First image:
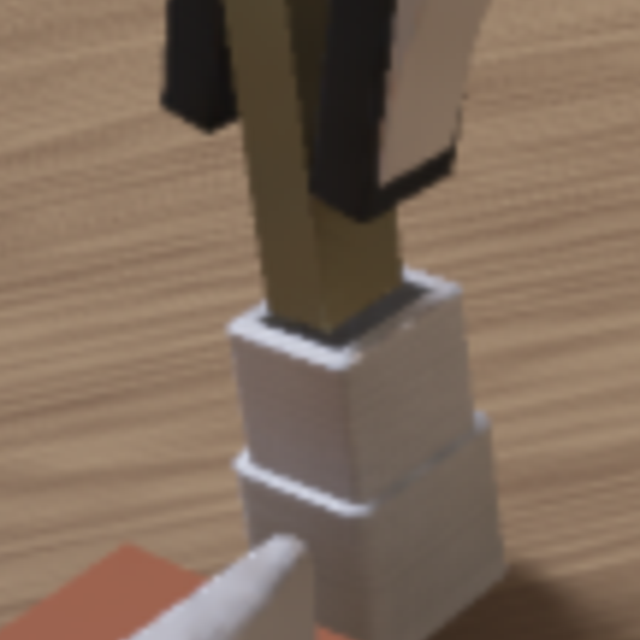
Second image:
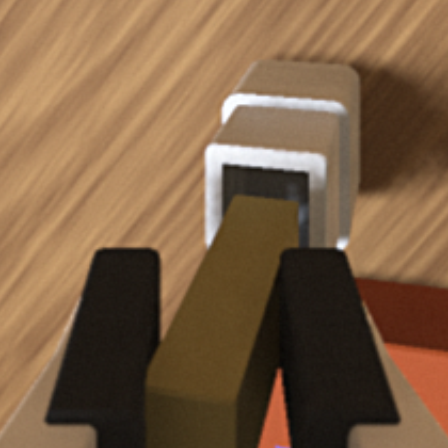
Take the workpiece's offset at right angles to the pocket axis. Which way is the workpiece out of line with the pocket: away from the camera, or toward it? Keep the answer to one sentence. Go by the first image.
It is out of line toward the camera.
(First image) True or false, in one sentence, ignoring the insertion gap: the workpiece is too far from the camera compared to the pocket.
False, it is not too far from the camera.
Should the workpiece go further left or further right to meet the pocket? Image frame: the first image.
right
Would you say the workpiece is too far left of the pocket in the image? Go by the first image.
Yes
